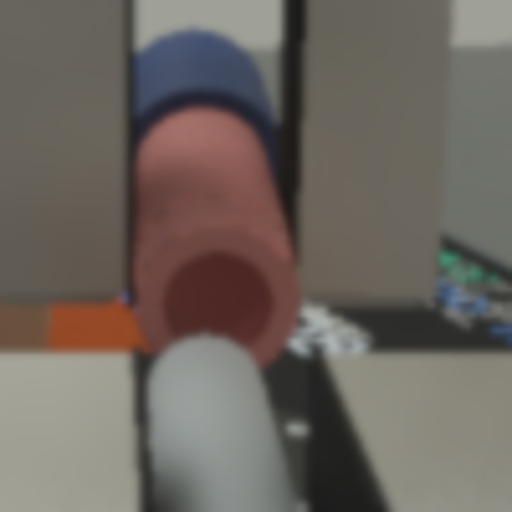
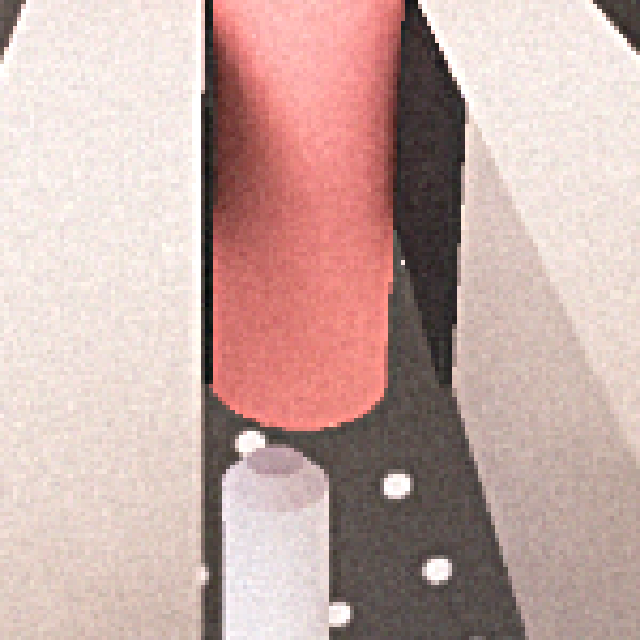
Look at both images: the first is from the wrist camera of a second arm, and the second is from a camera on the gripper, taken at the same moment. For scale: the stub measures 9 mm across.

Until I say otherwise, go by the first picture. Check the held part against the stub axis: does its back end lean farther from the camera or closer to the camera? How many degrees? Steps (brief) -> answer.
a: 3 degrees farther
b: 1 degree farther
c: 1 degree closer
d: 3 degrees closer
Leading end at [217, 304]
50 mm back along its center line: [200, 165]
If it were straight, that would be at [190, 193]
The difference has a component of 25.3 px closer to the camera
At about 8.85 px/mm, that's 25.3 / 8.85 = 2.9 mm
Its back end leans asin(2.9 / 50) = 3° that way, so its leading end points farther from the camera
Final answer: d

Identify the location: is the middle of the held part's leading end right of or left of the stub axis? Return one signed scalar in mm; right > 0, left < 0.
2.5

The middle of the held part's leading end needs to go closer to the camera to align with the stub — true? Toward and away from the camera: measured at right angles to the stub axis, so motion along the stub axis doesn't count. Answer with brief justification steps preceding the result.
The first picture: leading end at [217, 304], stub at [203, 383]
The second picture: leading end at [297, 381], stub at [275, 460]
Let g be the gap along the axis, d the offset away from the first picture's camera, and s the offset to the right in the first picture
s ≈ 2.5 mm
In the first picture it looks 6.3 mm out along the axis: 0.3 g - 0.95 d + 0.03 s = 6.3
In the second picture it looks 6.1 mm out along the axis: 0.87 g + 0.49 d - 0.09 s = 6.1
Solving: g = 9.3 mm, d = -3.6 mm
Final answer: no

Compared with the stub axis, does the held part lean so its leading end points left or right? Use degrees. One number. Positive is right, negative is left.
-2
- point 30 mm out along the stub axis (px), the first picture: [186, 293]
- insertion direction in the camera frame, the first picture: [0.00, 0.25, -0.97]
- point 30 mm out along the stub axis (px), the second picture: [273, 120]
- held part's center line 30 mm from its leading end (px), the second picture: [306, 27]
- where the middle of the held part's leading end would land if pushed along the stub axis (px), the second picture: [297, 487]
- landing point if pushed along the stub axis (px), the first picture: [225, 333]

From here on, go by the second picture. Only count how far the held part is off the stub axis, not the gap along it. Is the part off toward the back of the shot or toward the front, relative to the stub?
Toward the front

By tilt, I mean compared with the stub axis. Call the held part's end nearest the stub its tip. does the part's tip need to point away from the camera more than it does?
no

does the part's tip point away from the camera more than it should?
yes

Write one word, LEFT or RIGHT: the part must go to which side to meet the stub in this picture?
LEFT

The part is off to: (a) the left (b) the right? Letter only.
b
